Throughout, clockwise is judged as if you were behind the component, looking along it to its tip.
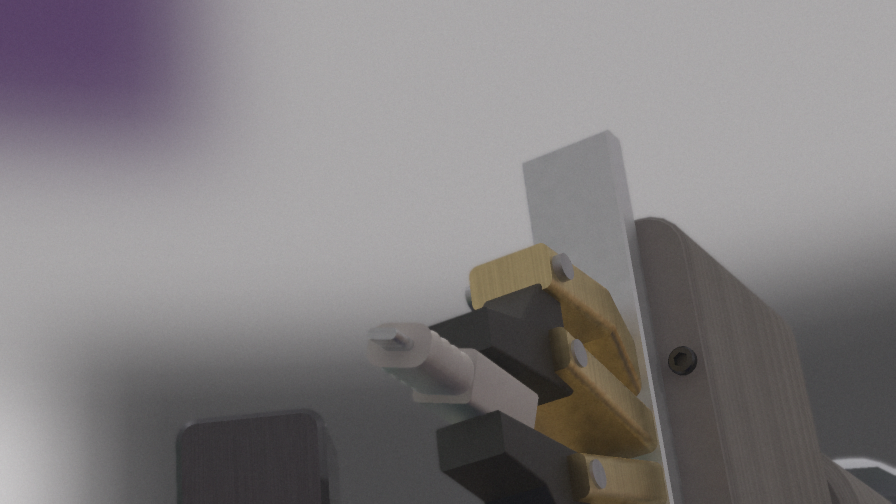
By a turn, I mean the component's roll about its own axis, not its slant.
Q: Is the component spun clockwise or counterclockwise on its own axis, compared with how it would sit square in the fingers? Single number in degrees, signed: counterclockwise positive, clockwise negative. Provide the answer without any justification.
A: 17

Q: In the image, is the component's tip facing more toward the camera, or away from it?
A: Toward

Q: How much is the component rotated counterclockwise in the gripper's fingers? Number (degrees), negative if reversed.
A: 17
